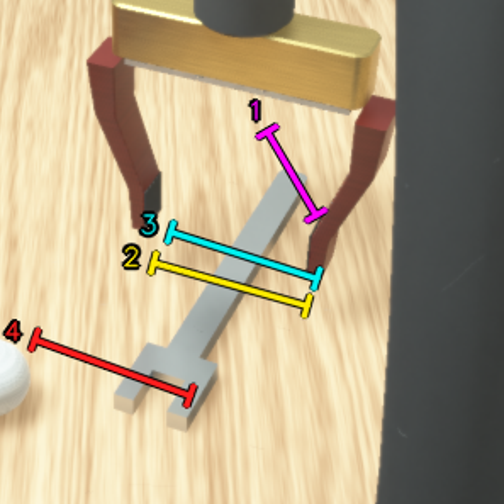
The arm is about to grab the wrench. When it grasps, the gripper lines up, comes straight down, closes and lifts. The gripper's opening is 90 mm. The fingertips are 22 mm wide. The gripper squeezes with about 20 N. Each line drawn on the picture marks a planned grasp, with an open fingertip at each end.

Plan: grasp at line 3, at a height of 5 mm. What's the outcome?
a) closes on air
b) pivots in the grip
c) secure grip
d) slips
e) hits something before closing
c
